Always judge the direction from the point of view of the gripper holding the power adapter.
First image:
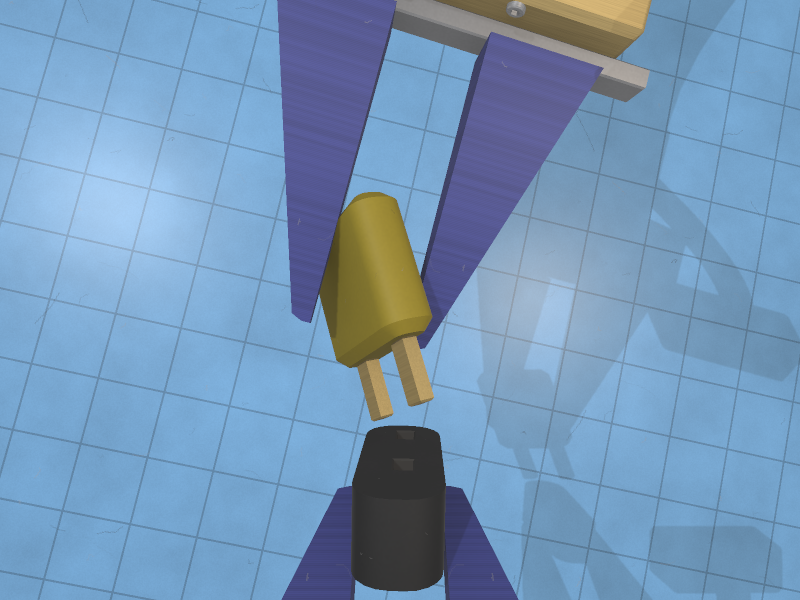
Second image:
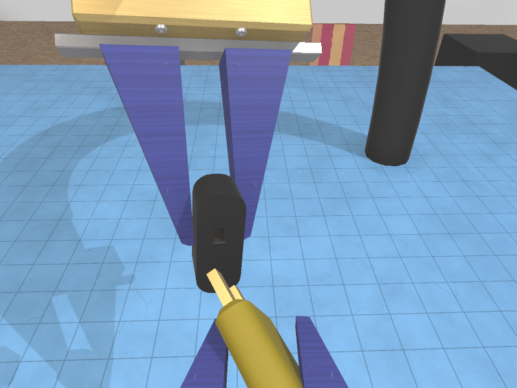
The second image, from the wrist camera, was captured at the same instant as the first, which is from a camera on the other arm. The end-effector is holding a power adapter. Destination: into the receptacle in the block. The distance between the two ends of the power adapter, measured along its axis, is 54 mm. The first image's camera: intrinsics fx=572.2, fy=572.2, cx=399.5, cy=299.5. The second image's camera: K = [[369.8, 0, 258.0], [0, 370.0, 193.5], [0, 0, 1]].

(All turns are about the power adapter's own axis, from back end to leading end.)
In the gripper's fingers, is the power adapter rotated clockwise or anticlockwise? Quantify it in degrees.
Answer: anticlockwise, 18°
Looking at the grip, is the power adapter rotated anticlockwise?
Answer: yes
